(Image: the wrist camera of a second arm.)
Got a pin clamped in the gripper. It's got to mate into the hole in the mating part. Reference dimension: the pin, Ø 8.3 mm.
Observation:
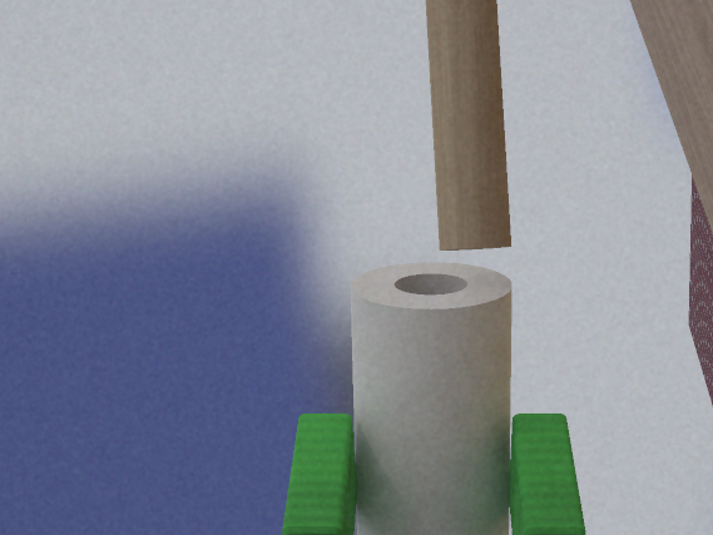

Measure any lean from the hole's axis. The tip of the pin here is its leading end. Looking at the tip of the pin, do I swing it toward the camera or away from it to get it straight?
Away
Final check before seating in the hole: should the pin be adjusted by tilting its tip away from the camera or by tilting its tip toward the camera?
It should be adjusted by tilting its tip 16° away from the camera.
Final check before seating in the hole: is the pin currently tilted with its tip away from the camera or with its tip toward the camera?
It is tilted with its tip 16° toward the camera.
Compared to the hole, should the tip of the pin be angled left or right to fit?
Left.
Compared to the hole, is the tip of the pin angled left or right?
Right.
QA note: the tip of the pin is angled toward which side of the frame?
Right
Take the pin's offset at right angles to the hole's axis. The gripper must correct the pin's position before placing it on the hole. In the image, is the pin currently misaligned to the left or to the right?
To the right
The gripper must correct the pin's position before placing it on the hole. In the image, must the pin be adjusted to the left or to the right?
To the left
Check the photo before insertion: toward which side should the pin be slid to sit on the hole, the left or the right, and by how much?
The left, 5.2 mm
